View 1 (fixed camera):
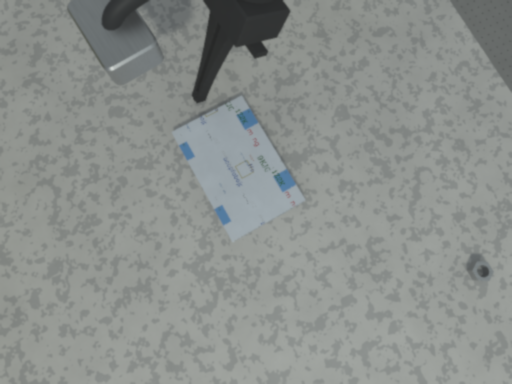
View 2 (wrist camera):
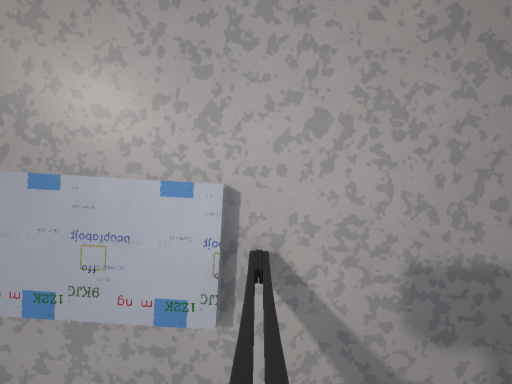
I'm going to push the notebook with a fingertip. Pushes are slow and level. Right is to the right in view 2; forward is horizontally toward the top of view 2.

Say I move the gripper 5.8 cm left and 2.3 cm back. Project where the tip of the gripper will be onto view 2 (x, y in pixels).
(168, 292)

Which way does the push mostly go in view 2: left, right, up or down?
left

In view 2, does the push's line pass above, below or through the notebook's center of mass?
Below it

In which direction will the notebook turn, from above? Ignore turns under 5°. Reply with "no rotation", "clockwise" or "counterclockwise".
clockwise

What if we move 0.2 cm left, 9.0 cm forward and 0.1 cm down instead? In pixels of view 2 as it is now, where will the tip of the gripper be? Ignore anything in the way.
(255, 114)

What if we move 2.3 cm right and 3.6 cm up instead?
(307, 281)
